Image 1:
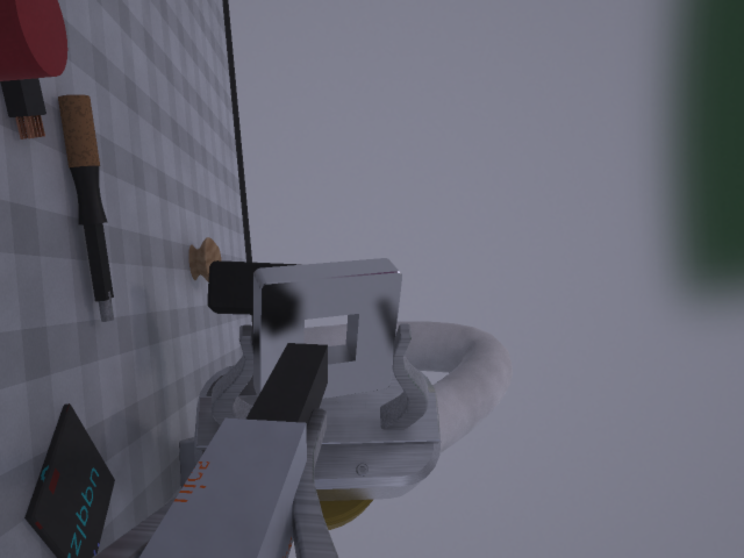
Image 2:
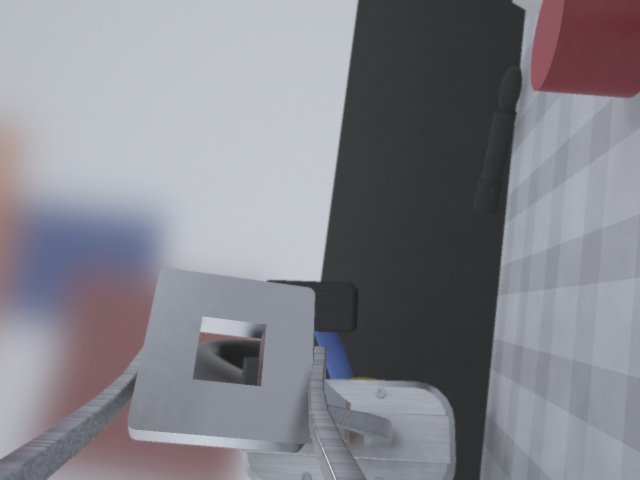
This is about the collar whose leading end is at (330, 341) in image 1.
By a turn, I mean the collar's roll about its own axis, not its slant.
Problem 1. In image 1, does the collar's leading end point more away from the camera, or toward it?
toward
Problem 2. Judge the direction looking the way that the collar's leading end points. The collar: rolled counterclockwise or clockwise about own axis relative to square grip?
counterclockwise
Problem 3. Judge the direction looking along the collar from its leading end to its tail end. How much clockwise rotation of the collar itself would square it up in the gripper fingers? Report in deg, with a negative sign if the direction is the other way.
-2
